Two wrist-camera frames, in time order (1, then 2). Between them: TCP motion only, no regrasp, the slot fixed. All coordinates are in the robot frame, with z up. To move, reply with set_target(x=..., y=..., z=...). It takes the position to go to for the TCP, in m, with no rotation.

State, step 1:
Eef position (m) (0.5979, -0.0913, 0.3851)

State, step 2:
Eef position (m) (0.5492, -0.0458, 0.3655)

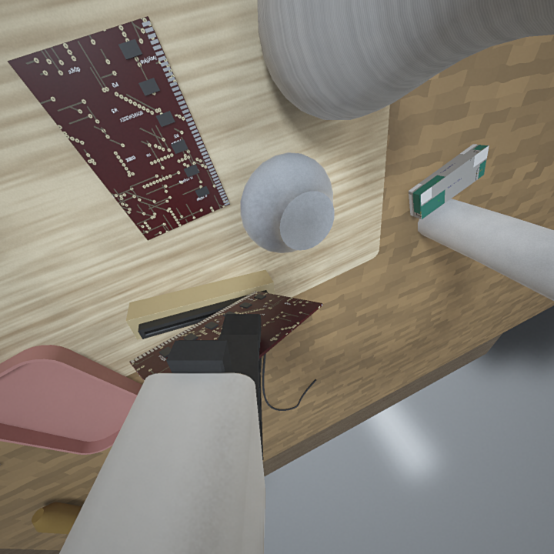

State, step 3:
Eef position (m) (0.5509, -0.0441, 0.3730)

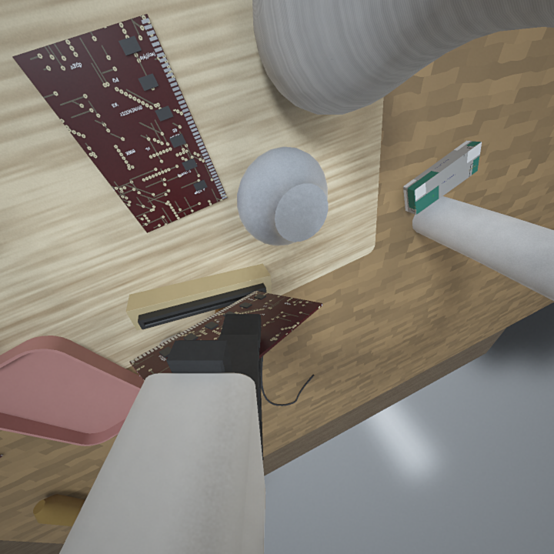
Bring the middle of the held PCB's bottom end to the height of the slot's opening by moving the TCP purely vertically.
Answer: set_target(x=0.5509, y=-0.0441, z=0.3432)
